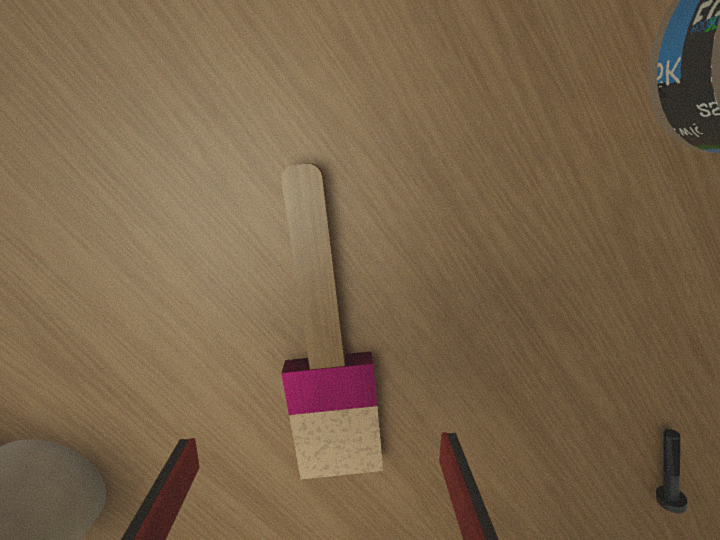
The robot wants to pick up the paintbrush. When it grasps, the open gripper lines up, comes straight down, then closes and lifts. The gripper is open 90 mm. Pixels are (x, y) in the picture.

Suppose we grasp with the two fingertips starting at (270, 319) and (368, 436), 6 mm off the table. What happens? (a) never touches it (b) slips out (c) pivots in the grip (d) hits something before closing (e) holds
d
